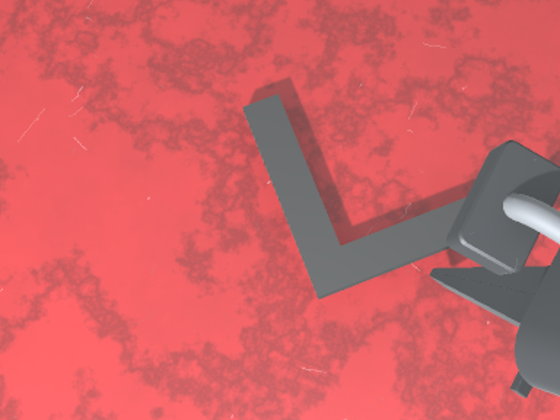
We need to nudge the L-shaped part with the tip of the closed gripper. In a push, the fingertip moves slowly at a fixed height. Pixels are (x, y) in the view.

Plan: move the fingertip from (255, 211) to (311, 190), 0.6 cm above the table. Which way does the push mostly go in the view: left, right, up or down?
right

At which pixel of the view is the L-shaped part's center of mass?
(350, 213)

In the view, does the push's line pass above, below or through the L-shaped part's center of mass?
Above it

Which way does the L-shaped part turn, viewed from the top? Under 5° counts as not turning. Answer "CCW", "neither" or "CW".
CW
